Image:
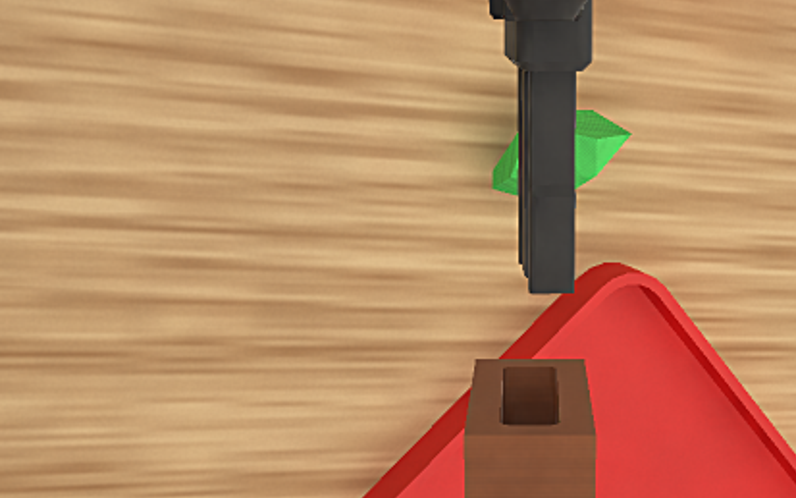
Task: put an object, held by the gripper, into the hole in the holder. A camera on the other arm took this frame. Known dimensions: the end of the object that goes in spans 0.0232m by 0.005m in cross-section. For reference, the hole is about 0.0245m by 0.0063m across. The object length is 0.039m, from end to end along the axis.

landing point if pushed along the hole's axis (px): (544, 368)
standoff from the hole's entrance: 11.1 mm
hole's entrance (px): (530, 393)
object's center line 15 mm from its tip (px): (545, 146)

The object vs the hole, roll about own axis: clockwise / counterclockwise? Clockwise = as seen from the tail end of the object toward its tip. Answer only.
counterclockwise
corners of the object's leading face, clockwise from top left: (518, 261), (558, 260), (575, 293), (529, 294)
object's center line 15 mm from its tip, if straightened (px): (545, 146)
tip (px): (544, 276)

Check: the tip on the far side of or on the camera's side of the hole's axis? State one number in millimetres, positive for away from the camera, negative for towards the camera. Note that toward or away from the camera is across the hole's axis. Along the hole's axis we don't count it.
11.1

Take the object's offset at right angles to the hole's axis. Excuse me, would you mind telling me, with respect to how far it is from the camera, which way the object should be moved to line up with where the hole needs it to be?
Nearer the camera

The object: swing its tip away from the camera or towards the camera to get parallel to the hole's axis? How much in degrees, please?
0°

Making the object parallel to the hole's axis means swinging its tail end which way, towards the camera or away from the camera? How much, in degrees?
0°
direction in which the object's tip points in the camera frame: [0.00, 0.96, 0.27]
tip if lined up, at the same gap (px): (530, 295)

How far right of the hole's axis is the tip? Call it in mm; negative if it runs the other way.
1.7

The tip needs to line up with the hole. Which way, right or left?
left
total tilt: 0°
